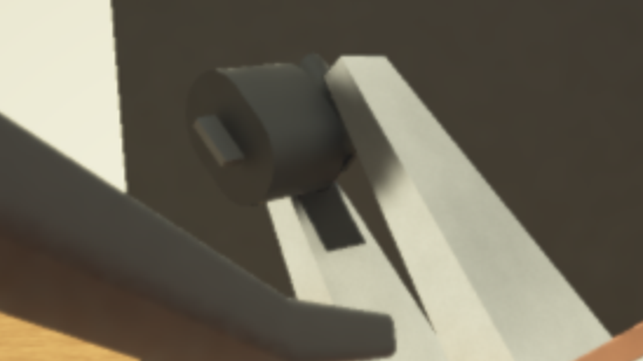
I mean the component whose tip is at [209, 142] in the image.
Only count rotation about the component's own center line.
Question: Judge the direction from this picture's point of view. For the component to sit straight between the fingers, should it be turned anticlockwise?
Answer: no

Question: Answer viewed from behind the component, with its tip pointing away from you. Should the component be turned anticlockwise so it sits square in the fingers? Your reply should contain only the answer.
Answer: yes
